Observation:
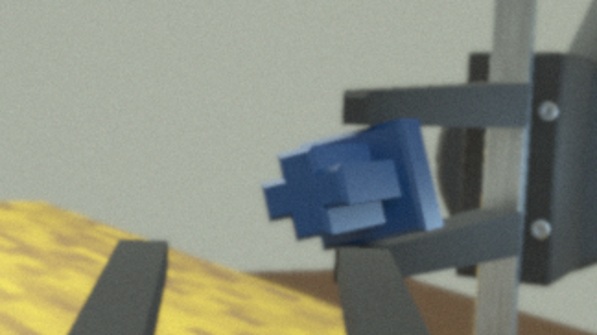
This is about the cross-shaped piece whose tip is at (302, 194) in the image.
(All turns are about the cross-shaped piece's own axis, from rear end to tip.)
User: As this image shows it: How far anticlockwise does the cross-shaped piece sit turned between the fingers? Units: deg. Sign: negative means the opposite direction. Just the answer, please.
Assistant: +16.7
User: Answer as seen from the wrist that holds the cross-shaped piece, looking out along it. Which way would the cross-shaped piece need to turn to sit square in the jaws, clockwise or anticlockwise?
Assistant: anticlockwise
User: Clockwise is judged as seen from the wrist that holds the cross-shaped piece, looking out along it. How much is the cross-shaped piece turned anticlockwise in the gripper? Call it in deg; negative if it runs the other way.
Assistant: -16.7
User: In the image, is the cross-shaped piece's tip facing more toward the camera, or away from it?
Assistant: toward
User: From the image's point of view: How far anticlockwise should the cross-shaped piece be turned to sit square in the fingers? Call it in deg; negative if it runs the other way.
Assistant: -16.7
